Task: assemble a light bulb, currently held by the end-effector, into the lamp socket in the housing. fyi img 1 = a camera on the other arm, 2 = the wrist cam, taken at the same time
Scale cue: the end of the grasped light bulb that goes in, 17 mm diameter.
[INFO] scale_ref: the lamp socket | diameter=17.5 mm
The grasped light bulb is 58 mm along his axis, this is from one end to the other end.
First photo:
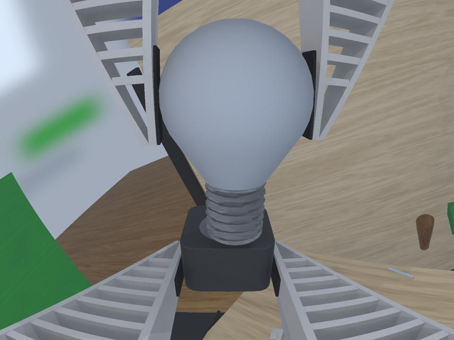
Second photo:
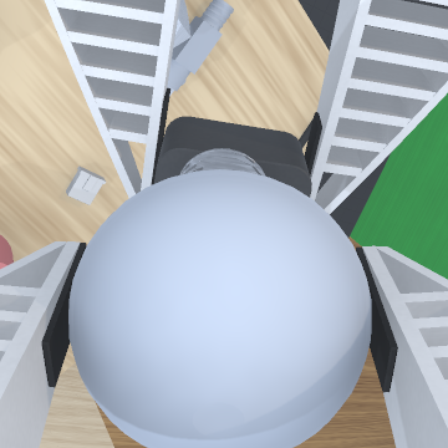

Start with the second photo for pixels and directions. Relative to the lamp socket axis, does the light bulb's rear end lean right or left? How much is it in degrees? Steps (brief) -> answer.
Leading end at (222, 189)
50 mm back along its center line: (219, 372)
If it were straight, that would be at (219, 372)
The difference has a component of 0.0 px right
At about 8.83 px/mm, that's 0.0 / 8.83 = 0.0 mm
Its rear end leans asin(0.0 / 50) = 0° that way
Final answer: 0 degrees
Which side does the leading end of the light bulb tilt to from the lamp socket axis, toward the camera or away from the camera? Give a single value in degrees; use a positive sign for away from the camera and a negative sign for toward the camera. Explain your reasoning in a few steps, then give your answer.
If it were straight, the light bulb would be seen about 25° from end-on
It's seen about 25° from end-on
Its rear end leans 25 - 25 = 0°
Final answer: 0
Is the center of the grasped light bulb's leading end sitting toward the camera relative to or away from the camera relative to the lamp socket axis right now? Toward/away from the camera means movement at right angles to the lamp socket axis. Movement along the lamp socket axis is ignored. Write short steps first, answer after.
The second photo: leading end at (222, 189), lamp socket at (229, 218)
The first photo: leading end at (234, 230), lamp socket at (225, 226)
Let g be the gap along the axis, d the offset away from the second photo's camera, and s the offset to the right in the second photo
s ≈ -1.5 mm
In the second photo it looks -5.3 mm out along the axis: 0.46 g + 0.89 d + 0.01 s = -5.3
In the first photo it looks -1.3 mm out along the axis: 0.85 g + 0.53 d - 0.09 s = -1.3
Solving: g = 3.0 mm, d = -7.5 mm
Final answer: toward
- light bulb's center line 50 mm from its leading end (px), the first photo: (236, 52)
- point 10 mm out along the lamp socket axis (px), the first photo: (225, 198)
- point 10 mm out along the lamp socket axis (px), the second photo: (230, 244)
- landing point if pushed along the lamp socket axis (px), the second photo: (222, 182)
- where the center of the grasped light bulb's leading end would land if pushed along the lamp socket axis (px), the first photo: (234, 238)
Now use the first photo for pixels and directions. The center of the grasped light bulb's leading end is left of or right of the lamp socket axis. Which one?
right
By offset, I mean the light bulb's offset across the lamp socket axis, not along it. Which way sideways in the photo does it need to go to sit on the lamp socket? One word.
left
